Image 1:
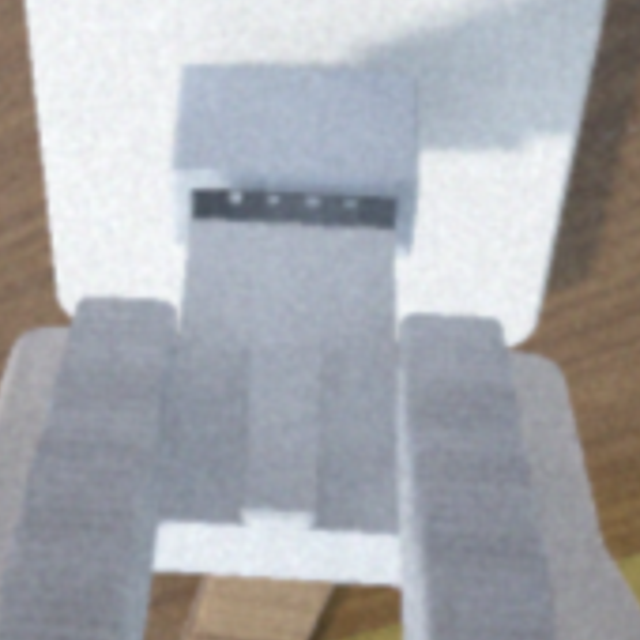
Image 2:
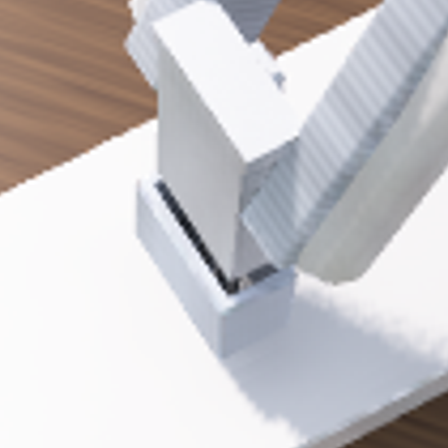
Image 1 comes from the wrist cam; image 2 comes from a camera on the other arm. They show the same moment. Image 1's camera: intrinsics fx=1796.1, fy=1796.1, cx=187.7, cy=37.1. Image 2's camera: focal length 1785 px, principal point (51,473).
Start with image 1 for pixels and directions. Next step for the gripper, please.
It's lined up and straight, so push it straight in.
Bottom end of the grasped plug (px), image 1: (291,245)
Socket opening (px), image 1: (292,218)
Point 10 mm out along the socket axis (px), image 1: (286,347)
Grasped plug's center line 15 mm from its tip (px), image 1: (282,450)
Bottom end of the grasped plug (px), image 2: (216,214)
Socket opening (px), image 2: (215,226)
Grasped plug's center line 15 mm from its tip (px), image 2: (224,122)
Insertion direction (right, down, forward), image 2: [0.04, 0.36, 0.93]
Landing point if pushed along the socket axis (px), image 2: (215,226)
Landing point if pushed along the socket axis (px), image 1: (292,218)
